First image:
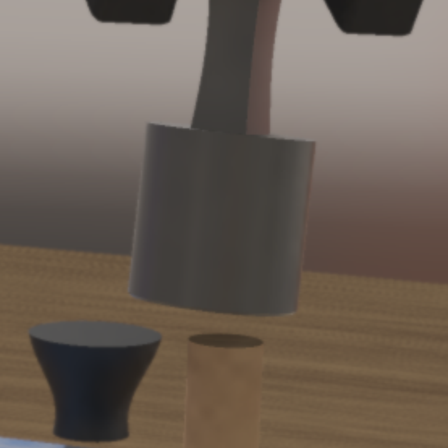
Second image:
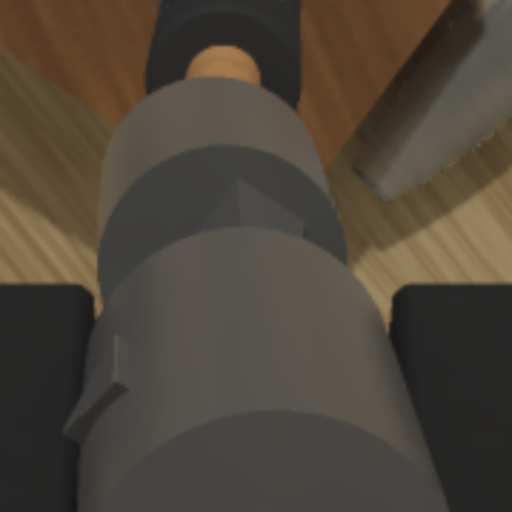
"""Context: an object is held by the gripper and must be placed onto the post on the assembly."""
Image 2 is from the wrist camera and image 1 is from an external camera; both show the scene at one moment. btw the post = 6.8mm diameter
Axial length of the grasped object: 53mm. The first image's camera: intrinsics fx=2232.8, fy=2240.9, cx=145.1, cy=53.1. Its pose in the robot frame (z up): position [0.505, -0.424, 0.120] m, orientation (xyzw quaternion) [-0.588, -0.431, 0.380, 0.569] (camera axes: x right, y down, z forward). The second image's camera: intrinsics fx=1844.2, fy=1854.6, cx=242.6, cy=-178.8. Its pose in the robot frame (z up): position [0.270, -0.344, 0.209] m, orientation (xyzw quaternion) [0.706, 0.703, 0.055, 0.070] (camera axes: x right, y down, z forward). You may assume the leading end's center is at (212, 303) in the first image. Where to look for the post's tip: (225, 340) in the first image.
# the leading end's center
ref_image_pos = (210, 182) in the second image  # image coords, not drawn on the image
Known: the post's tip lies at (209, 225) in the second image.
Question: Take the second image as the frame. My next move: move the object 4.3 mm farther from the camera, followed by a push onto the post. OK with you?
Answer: No. Swing the object's back end 5 deg left and 3 deg farther from the camera, pivoting on its leading end. Then make that move, and slide it straight on.
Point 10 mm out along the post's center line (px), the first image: (231, 229)
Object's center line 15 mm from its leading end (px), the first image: (230, 139)
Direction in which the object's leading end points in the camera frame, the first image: [-0.11, 0.99, 0.00]
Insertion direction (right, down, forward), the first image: [-0.04, 1.00, 0.06]
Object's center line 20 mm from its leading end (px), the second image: (226, 293)
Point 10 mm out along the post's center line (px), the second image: (204, 284)
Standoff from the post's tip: 2.6 mm
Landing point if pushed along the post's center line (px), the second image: (212, 169)
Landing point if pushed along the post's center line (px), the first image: (210, 331)
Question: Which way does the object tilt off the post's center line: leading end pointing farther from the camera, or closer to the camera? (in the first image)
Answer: Closer
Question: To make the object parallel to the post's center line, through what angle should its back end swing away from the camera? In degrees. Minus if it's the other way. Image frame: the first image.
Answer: -4
